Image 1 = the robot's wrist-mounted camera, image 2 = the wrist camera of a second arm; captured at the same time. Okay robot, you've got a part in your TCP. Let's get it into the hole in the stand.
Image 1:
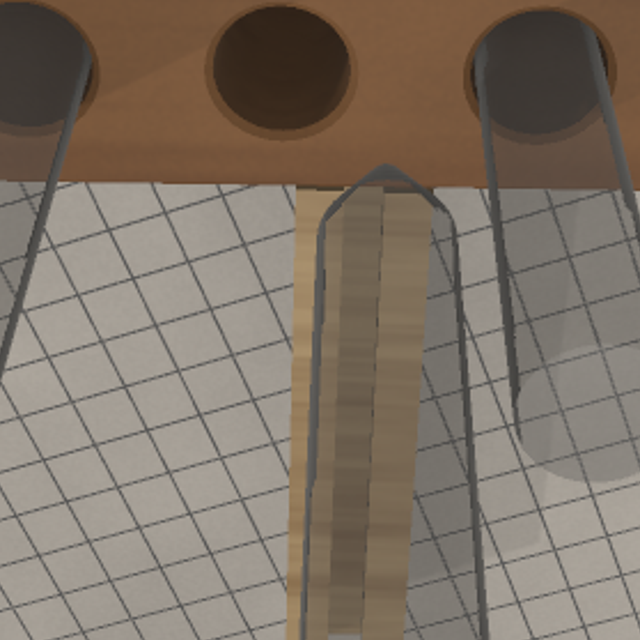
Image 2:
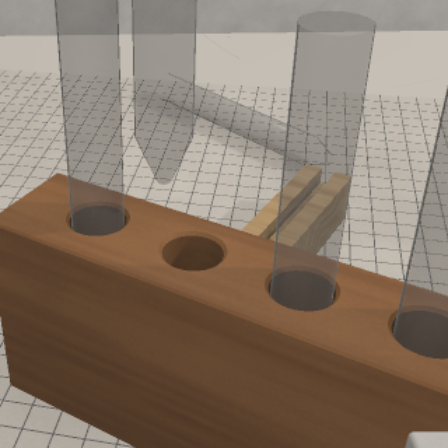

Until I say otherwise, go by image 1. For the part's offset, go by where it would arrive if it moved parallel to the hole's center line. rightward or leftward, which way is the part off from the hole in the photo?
rightward

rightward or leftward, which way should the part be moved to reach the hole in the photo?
leftward

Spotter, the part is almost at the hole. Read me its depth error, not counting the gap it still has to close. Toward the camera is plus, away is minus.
-4.5 mm
